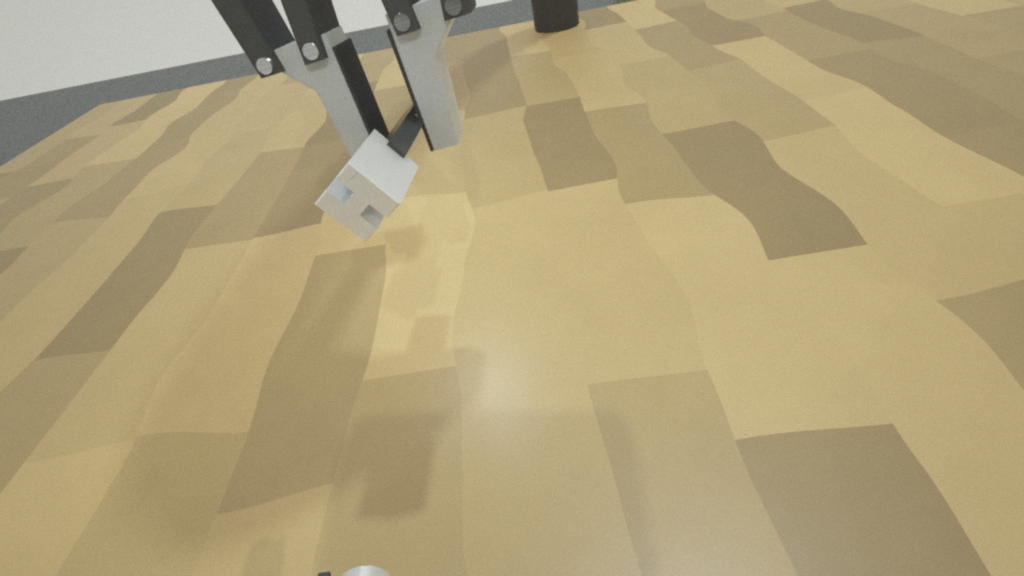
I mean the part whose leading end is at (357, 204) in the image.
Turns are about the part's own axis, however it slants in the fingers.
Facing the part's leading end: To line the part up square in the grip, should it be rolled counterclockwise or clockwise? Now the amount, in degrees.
31° clockwise

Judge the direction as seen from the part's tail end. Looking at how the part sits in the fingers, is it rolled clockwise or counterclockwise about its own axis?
Clockwise

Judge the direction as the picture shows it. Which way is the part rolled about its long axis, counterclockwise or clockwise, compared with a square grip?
Counterclockwise

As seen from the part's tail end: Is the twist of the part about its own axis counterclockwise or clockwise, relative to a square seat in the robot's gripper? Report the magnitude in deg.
31° clockwise
